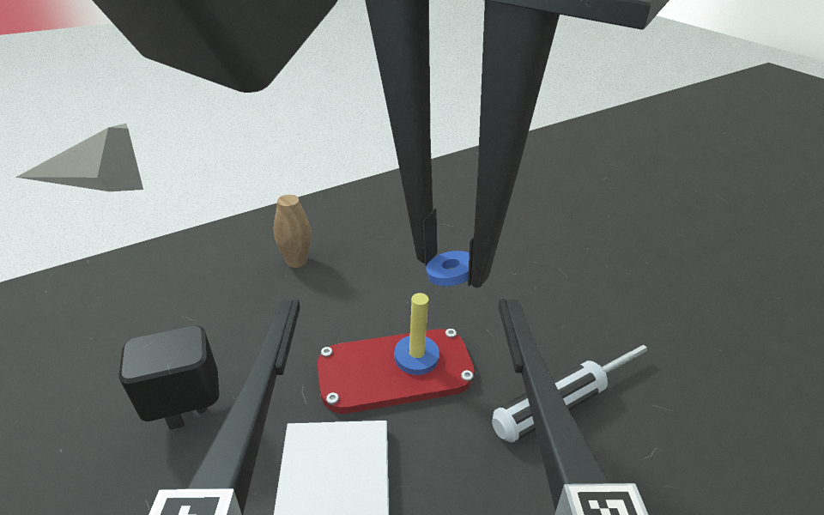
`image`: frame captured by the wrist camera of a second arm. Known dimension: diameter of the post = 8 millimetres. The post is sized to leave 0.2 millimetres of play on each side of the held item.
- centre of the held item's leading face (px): (452,272)
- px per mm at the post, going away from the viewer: 1.5
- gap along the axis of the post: 11.7 mm
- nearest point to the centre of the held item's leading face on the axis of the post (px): (421,280)
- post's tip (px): (420,298)
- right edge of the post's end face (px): (428,299)

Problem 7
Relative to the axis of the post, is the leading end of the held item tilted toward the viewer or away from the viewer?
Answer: toward

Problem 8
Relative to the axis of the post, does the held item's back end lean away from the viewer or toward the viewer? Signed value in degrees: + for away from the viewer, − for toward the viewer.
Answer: +7.4
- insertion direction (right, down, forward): [-0.03, 0.78, 0.63]
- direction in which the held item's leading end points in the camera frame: [0.22, 0.84, 0.49]
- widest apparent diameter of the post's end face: 17 px
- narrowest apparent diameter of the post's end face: 12 px

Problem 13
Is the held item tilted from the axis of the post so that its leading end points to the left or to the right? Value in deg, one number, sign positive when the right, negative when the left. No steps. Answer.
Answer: +15.1
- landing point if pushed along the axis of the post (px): (450,290)

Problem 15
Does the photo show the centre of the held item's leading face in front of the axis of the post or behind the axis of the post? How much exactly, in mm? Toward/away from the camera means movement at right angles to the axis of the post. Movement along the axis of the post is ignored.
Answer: behind, 7.5 mm

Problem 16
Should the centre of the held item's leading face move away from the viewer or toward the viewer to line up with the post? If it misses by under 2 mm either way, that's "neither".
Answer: toward
